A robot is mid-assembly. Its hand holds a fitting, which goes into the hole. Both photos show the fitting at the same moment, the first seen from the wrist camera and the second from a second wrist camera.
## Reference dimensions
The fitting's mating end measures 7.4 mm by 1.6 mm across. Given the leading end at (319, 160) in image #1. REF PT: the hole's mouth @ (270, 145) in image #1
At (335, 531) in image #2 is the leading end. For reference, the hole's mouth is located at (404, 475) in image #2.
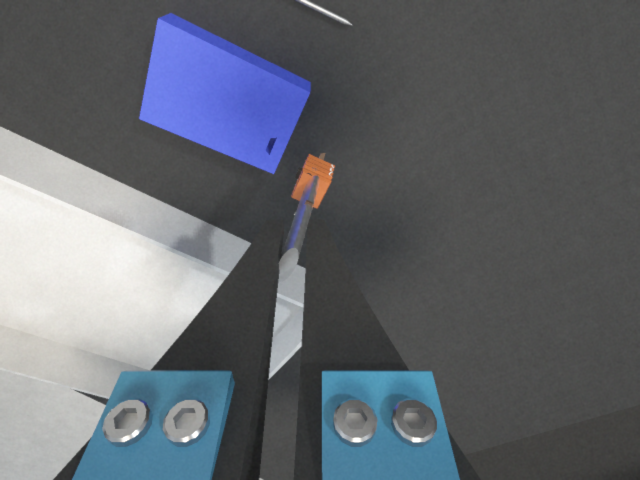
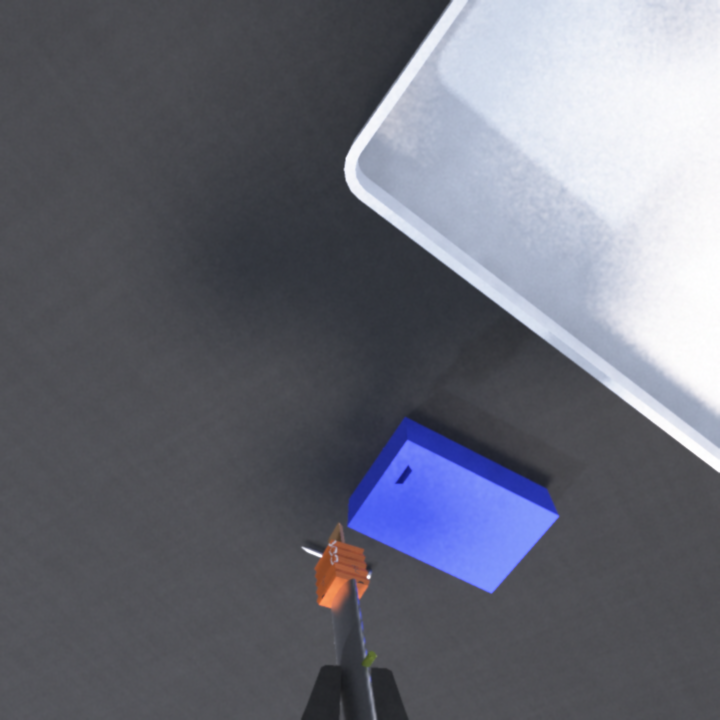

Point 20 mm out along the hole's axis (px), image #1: (265, 166)
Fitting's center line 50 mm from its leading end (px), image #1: (295, 238)
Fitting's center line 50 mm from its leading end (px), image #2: (355, 689)
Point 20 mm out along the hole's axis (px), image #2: (407, 515)
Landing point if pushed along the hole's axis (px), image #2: (339, 482)
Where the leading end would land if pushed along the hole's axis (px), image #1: (319, 135)
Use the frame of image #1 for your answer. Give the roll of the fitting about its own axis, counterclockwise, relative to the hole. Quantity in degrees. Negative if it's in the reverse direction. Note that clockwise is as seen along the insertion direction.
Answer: 3
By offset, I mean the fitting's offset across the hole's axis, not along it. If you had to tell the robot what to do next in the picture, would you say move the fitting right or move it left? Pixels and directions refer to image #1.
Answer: I'd say move it left.
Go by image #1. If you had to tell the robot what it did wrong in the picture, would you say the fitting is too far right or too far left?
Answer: I'd say it's too far right.
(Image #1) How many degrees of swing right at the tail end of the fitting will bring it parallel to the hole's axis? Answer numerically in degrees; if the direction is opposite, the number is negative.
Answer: 8
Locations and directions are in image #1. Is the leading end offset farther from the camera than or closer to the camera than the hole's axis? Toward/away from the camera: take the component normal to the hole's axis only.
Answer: Closer
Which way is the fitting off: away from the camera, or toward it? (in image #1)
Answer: toward
